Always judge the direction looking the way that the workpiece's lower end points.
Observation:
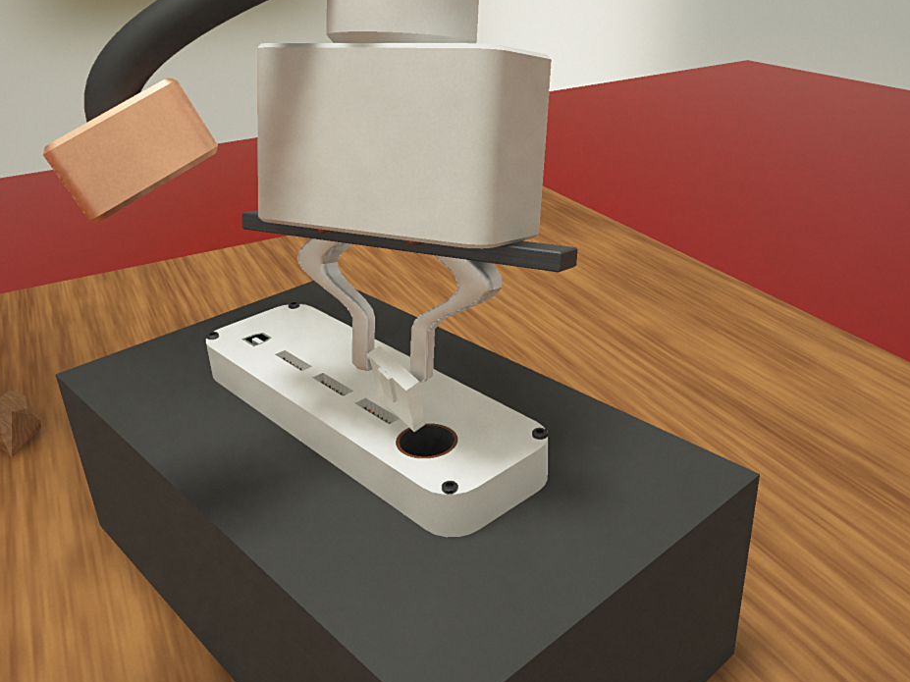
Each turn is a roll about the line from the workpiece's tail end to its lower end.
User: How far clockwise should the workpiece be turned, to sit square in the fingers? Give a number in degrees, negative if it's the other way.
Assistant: -24
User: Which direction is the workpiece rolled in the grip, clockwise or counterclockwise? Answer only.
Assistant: clockwise
